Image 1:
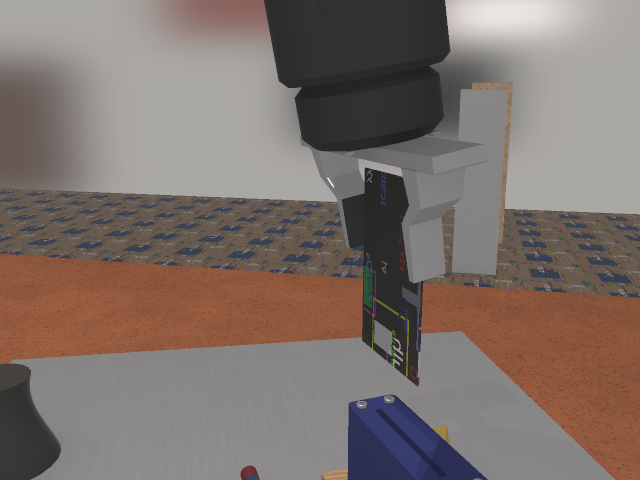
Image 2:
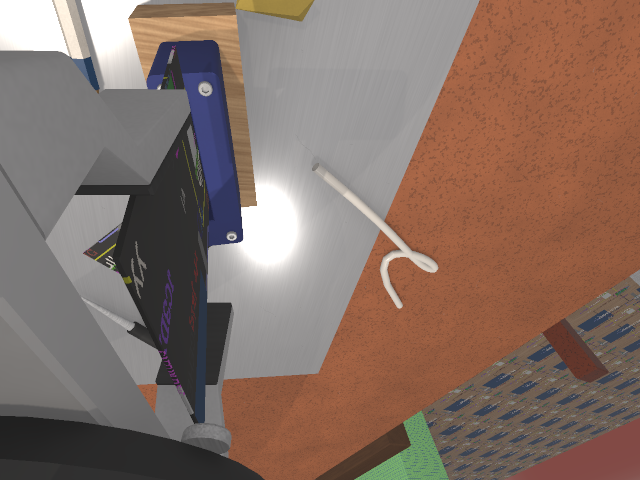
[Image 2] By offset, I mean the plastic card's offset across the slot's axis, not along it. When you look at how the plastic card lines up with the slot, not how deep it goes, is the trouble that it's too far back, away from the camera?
No

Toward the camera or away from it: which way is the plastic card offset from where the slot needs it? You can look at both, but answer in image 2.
Toward

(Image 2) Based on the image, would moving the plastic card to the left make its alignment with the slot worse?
Yes
